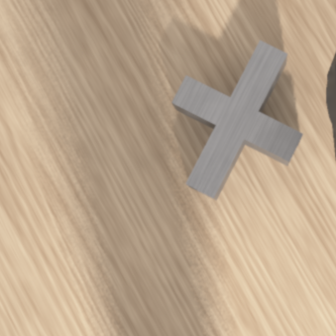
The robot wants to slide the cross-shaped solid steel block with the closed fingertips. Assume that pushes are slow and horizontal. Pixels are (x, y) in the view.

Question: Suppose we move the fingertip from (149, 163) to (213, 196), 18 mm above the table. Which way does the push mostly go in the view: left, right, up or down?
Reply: right

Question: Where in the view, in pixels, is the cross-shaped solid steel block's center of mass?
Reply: (237, 121)

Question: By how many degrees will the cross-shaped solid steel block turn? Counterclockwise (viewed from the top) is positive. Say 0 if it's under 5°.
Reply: 22
